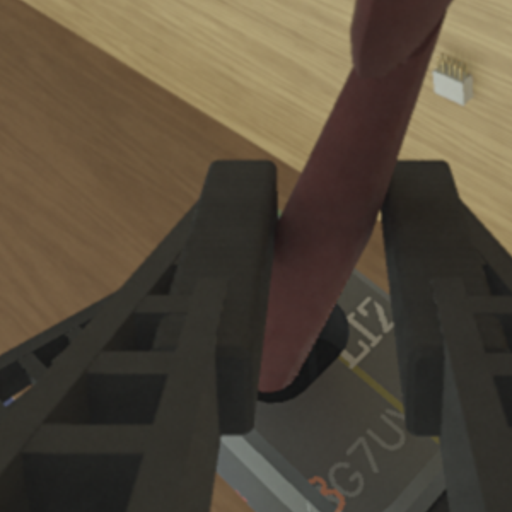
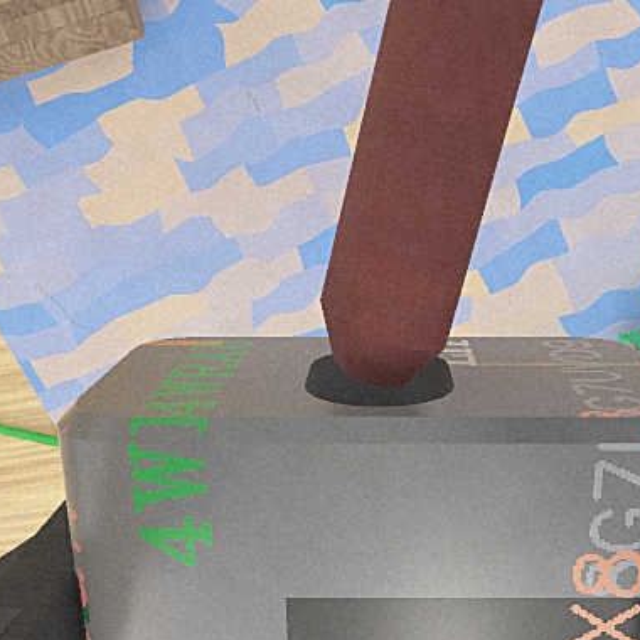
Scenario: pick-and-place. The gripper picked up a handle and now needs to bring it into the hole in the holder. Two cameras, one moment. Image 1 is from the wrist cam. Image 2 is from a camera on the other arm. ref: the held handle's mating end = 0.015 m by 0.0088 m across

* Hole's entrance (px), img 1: [290, 345]
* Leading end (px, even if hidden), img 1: [275, 347]
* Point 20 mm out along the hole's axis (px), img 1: [281, 270]
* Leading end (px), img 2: [368, 369]
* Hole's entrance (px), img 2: [379, 374]
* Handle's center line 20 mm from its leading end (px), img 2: [432, 119]
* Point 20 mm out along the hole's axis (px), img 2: [379, 124]
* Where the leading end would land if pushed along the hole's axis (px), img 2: [368, 380]
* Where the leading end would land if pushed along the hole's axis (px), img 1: [276, 350]
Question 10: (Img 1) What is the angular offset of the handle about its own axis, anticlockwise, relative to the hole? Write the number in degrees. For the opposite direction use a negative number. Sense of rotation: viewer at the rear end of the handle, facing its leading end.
16
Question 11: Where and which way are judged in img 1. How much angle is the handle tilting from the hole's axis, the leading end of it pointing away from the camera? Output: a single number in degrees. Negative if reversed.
11
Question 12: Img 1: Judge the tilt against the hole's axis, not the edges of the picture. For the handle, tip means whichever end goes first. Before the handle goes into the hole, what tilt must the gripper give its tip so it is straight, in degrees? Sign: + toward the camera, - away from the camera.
+11°
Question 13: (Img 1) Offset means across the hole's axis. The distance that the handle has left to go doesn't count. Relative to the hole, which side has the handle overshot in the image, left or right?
Left
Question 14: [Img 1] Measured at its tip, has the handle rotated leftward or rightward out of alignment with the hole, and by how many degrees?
Leftward, 10°
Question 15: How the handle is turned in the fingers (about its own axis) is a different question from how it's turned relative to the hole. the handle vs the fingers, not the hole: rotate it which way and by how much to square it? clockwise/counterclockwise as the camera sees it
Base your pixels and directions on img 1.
counterclockwise, 28°
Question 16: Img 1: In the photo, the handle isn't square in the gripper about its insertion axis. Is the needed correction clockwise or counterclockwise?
Counterclockwise
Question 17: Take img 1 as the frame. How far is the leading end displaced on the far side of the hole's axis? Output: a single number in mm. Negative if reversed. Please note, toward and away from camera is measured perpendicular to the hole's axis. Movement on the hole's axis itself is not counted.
-0.5
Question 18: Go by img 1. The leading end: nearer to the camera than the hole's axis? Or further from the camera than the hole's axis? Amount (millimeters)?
Nearer, 0.5 mm
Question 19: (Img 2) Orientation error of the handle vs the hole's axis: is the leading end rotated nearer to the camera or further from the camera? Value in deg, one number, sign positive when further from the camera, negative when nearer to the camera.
-1
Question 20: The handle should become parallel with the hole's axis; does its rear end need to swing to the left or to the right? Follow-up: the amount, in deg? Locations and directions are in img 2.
Left, 14 degrees
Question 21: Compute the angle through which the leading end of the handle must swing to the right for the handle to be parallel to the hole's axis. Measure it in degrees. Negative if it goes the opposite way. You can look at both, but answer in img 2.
14
